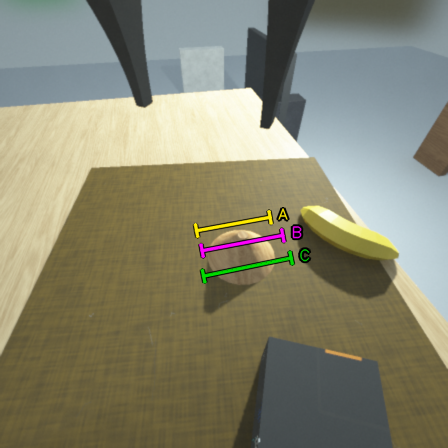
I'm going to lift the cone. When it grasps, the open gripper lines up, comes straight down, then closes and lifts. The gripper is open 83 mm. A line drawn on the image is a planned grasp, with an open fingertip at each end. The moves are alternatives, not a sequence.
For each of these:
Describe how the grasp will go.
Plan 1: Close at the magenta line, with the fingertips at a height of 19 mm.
It slips out of the fingers as they lift.
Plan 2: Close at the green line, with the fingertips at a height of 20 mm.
The fingers miss it, and close on air.
